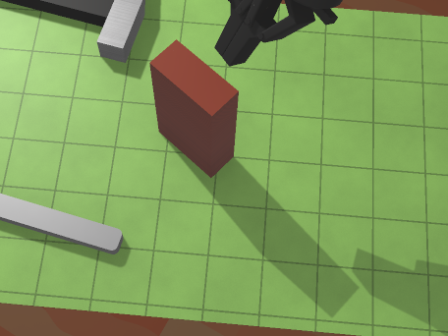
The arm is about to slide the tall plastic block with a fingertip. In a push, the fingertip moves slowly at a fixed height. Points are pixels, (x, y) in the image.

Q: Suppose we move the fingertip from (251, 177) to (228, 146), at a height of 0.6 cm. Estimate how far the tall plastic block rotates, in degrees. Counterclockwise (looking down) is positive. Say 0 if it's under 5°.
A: 14
